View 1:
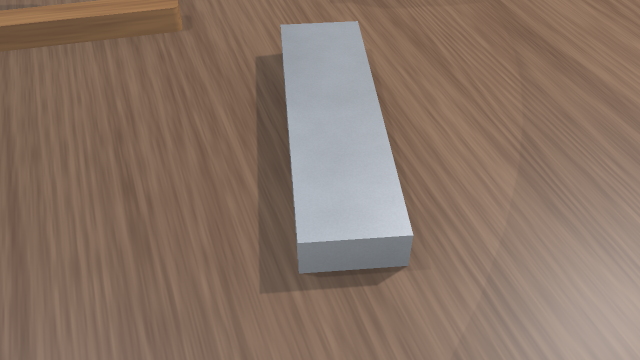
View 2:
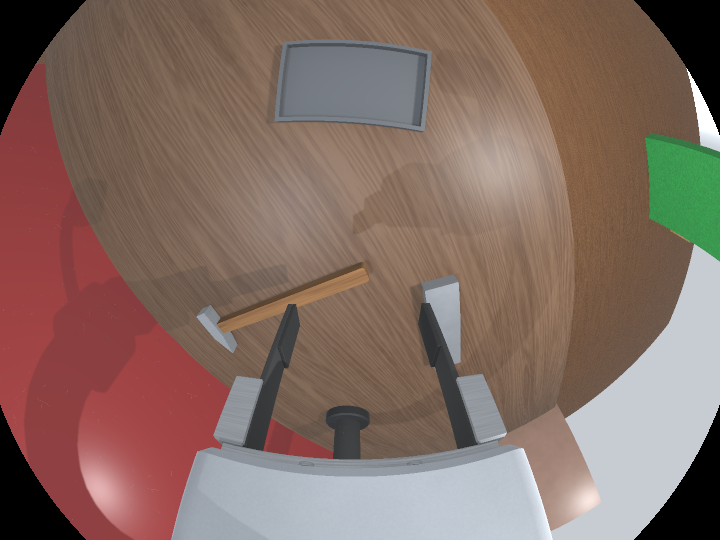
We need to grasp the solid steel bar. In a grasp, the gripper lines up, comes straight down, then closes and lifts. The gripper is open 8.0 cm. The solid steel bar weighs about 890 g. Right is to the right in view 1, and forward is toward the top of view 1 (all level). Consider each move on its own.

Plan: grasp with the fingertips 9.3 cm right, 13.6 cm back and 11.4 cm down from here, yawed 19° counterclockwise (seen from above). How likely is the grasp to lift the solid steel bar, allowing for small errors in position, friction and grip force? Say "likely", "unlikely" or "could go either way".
likely

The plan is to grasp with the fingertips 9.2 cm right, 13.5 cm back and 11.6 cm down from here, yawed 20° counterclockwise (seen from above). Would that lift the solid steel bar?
Yes.

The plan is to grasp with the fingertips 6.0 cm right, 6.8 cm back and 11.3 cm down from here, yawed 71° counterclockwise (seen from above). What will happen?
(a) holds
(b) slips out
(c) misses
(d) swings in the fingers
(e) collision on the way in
b

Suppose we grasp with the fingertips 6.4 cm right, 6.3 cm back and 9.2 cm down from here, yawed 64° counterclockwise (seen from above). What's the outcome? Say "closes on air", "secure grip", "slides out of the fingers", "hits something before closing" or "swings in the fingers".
closes on air

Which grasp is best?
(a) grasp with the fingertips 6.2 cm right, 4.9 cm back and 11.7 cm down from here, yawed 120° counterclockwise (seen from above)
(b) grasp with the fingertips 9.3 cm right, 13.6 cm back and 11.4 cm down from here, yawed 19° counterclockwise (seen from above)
(b)

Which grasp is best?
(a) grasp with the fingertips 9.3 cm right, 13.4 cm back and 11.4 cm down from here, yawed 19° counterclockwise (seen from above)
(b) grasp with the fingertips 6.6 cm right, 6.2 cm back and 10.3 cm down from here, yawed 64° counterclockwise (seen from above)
(a)
